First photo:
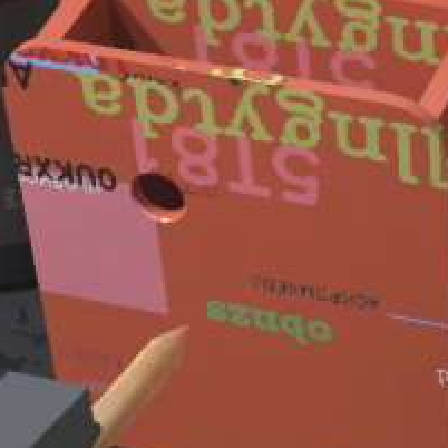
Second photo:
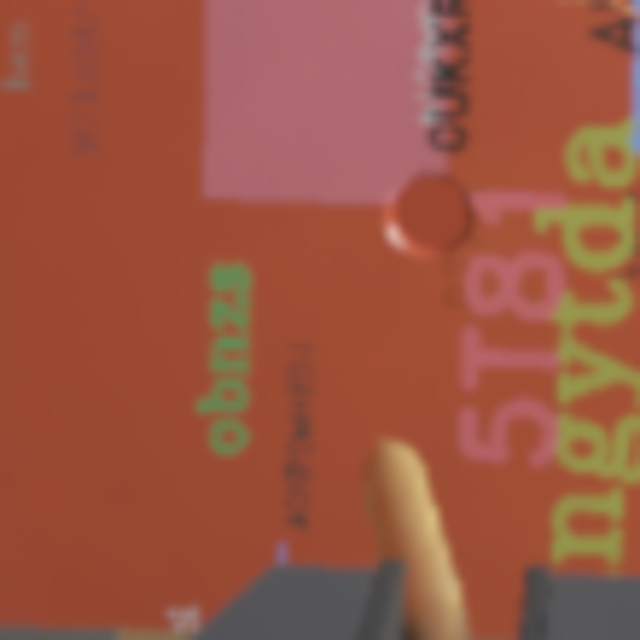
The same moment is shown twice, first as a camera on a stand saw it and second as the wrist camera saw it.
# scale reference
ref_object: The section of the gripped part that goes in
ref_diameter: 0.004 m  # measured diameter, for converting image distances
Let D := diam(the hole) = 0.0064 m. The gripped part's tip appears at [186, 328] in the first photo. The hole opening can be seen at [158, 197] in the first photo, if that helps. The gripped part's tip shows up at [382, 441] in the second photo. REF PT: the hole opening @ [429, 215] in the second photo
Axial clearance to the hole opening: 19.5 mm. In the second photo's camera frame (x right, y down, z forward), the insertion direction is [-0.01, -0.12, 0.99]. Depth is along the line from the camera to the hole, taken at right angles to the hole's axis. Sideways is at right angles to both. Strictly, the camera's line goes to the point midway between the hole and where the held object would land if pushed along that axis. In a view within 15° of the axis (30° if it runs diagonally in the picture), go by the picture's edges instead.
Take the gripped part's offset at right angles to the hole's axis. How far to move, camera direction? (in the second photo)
11.2 mm toward the camera.
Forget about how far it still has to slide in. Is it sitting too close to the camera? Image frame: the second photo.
No
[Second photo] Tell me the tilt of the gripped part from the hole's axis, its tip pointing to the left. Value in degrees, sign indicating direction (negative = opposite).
12
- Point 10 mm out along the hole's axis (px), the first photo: [124, 250]
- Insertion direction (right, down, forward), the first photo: [0.34, -0.70, 0.63]
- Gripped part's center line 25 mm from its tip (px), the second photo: [423, 599]
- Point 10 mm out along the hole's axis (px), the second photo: [416, 247]
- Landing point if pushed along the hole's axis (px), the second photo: [412, 354]
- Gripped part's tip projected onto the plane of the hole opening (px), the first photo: [250, 221]
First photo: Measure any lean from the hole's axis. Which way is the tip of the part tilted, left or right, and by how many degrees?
Right, 6 degrees
